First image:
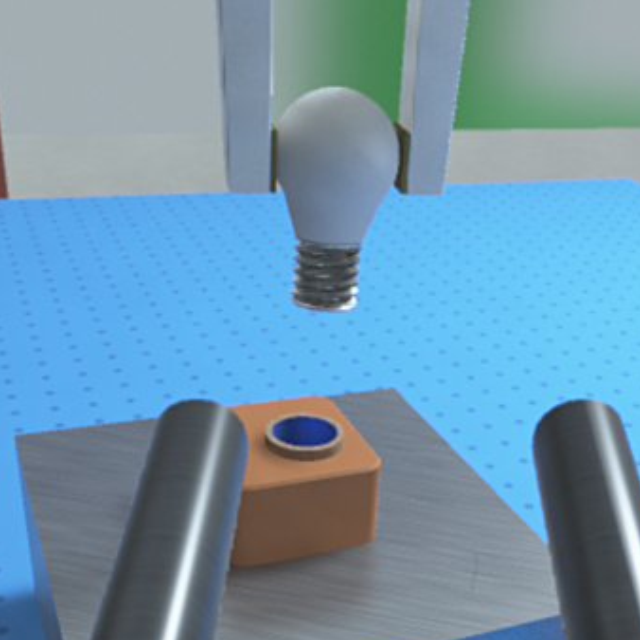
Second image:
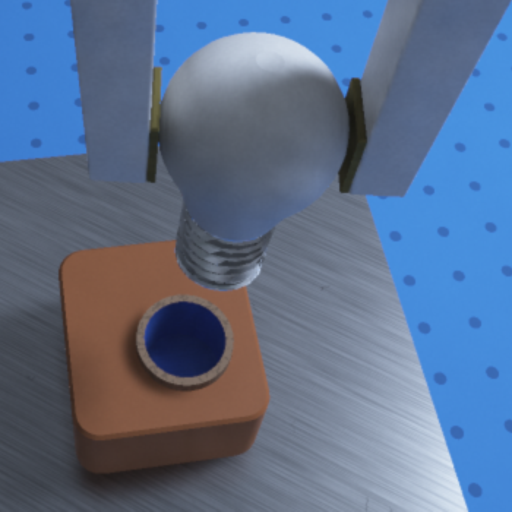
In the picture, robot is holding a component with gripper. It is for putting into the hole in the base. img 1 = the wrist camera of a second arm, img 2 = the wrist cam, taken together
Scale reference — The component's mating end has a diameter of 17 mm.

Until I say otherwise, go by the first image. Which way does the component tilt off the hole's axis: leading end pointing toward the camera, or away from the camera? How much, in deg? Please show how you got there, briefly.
If it were straight, the component would be seen about 69° from end-on
It's seen about 75° from end-on
Its back end leans 75 - 69 = 6° away from the camera, so its leading end points toward the camera
Final answer: Toward, 6 deg

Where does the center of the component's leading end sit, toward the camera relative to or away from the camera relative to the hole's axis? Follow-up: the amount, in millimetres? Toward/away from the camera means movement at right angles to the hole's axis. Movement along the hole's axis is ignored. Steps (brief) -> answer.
The first image: leading end at (323, 304), hole at (304, 431)
The second image: leading end at (218, 254), hole at (185, 338)
Let g be the gap along the axis, d the offset away from the first image's camera, and s the offset to the right in the first image
s ≈ 3.5 mm
In the first image it looks 32.0 mm out along the axis: 0.88 g + 0.47 d = 32.0
In the second image it looks 16.2 mm out along the axis: 0.41 g + 0.91 d - 0.06 s = 16.2
Solving: g = 35.2 mm, d = 2.2 mm
Final answer: Away, 2.2 mm

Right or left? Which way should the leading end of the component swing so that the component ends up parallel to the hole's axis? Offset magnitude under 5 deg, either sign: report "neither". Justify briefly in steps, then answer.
Leading end at (323, 304)
50 mm back along its center line: (341, 91)
If it were straight, that would be at (331, 93)
The difference has a component of 9.3 px right
At about 4.4 px/mm, that's 9.3 / 4.4 = 2.1 mm
Its back end leans asin(2.1 / 50) = 2° that way, so its leading end points left
Final answer: neither
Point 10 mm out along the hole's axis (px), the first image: (306, 397)
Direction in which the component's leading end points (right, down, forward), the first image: [-0.11, 0.90, 0.42]
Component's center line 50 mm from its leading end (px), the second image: (269, 64)
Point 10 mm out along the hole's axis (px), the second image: (188, 318)
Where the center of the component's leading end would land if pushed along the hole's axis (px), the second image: (203, 333)
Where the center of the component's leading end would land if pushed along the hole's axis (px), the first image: (318, 428)

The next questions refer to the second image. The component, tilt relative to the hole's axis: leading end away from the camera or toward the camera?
Toward

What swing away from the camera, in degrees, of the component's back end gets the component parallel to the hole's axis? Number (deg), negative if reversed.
-5
